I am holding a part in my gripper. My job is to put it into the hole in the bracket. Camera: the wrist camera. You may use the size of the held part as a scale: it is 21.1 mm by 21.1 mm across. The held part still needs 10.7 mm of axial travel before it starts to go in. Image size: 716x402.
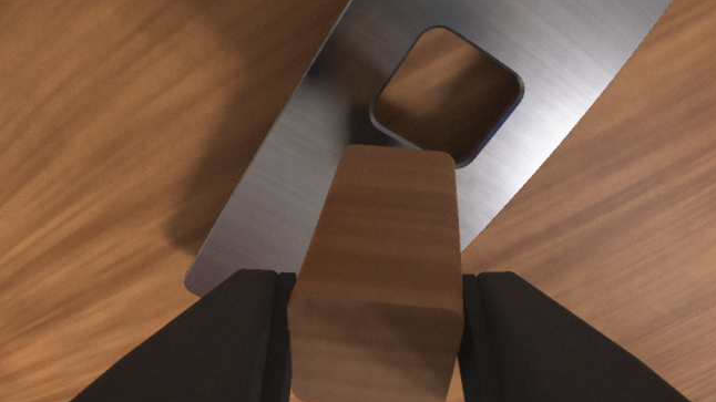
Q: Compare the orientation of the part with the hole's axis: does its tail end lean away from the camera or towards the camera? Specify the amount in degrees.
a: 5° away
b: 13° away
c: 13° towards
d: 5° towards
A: d
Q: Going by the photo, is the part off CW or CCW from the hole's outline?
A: It's off 31° CCW.
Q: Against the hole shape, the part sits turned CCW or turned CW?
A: CCW
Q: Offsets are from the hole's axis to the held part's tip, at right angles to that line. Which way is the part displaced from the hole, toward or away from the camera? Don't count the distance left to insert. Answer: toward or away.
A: away
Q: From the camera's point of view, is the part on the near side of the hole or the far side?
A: The far side.
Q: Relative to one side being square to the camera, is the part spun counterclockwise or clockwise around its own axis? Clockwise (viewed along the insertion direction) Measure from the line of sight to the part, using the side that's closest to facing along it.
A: counterclockwise
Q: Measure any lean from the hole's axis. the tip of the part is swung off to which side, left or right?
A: right
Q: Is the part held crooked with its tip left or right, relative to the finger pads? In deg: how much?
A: right, 8°
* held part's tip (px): (395, 197)
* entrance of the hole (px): (447, 101)
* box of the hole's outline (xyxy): [365, 21, 529, 172]
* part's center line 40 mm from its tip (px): (373, 350)
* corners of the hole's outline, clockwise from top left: (433, 21), (529, 86), (459, 172), (365, 118)
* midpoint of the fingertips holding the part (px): (376, 294)
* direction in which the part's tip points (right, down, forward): [0.19, -0.46, 0.87]
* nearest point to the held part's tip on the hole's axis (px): (456, 125)
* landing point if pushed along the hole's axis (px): (392, 168)
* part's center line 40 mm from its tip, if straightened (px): (406, 365)
